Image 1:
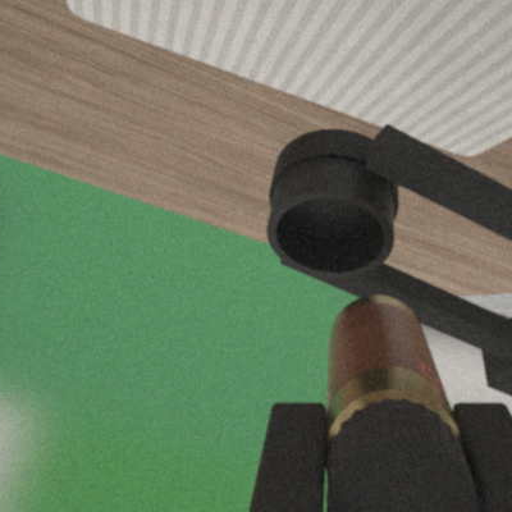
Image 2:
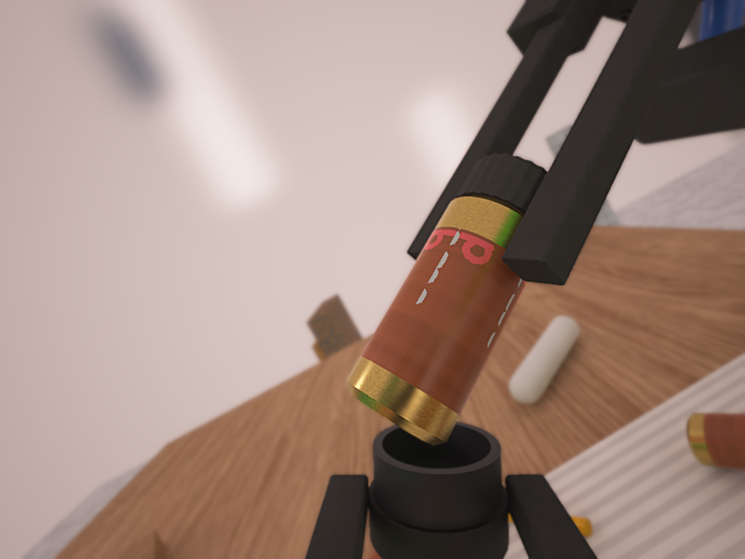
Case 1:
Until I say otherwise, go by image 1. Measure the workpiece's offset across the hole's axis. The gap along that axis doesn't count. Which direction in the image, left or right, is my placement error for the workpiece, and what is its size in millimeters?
Right, 14.3 mm

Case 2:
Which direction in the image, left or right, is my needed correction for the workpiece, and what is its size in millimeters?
Left, 14.3 mm

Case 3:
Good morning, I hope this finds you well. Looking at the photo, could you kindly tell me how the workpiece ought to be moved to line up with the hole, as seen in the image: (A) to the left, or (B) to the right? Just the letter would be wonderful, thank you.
A

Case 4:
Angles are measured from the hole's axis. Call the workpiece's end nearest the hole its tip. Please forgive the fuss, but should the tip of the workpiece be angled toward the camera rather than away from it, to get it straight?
Yes

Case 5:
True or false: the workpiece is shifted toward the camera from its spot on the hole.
False

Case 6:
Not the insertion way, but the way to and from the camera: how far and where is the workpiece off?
22.2 mm too far from the camera

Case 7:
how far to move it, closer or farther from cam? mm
closer, 22.2 mm

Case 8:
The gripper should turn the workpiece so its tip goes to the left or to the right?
So the tip goes to the right.
